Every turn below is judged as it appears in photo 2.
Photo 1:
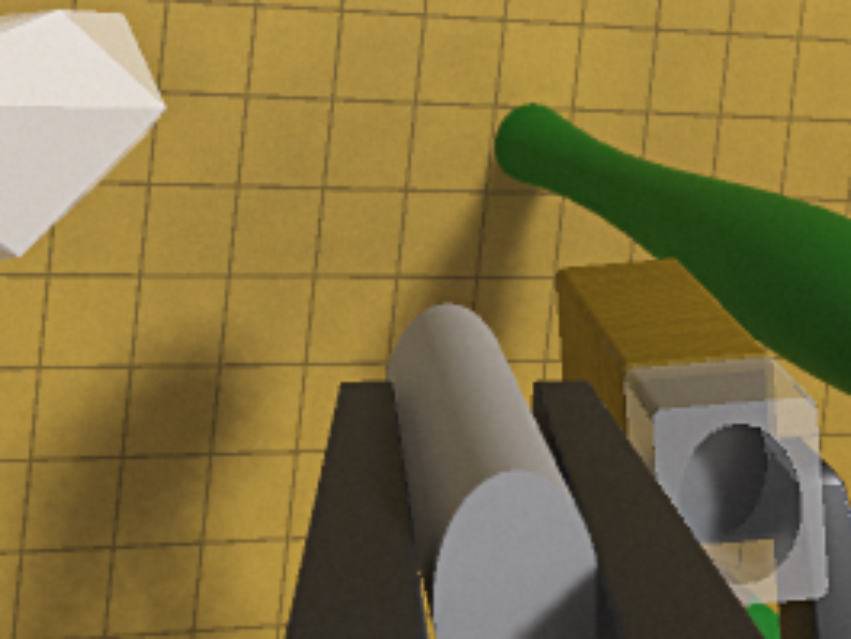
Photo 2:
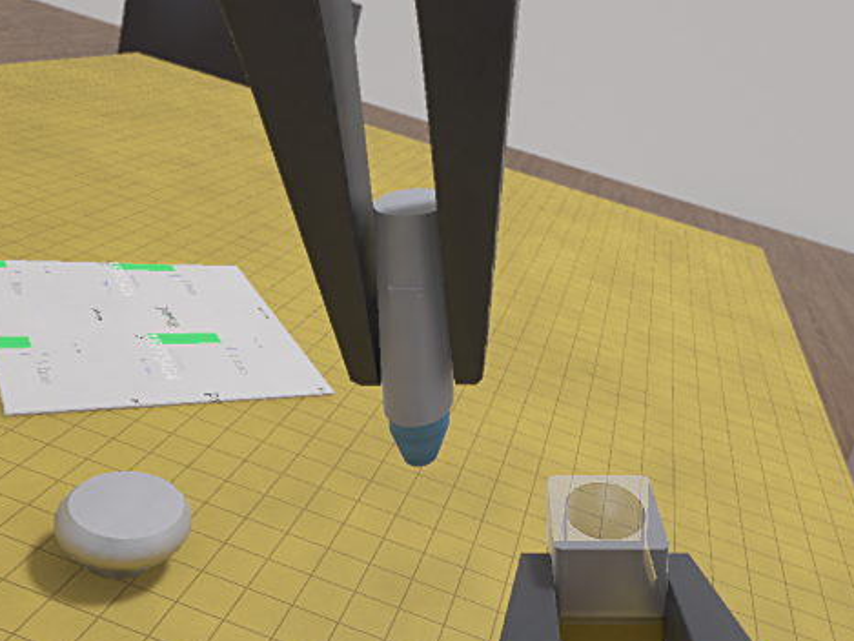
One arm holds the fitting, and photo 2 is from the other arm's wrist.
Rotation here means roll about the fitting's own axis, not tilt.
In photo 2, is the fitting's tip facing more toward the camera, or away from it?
away

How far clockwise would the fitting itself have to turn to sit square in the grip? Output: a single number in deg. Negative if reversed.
0
